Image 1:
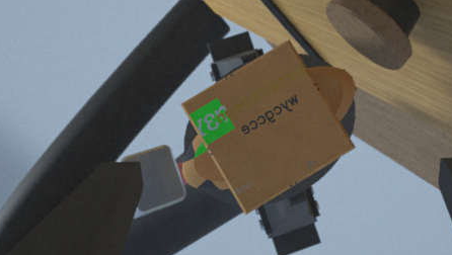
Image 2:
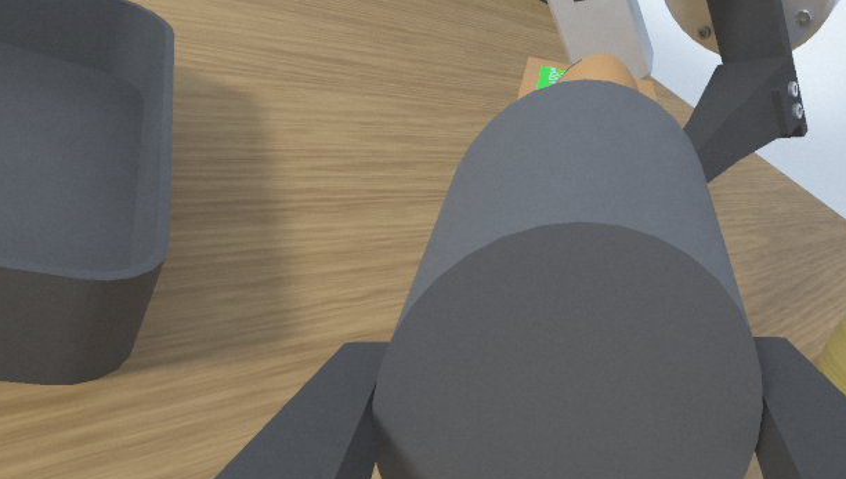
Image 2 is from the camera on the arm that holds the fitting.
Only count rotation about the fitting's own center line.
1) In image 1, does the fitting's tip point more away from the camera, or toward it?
toward

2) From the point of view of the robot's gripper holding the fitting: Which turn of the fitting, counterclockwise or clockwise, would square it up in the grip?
counterclockwise

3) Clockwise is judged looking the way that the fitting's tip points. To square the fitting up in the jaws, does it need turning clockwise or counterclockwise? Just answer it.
counterclockwise
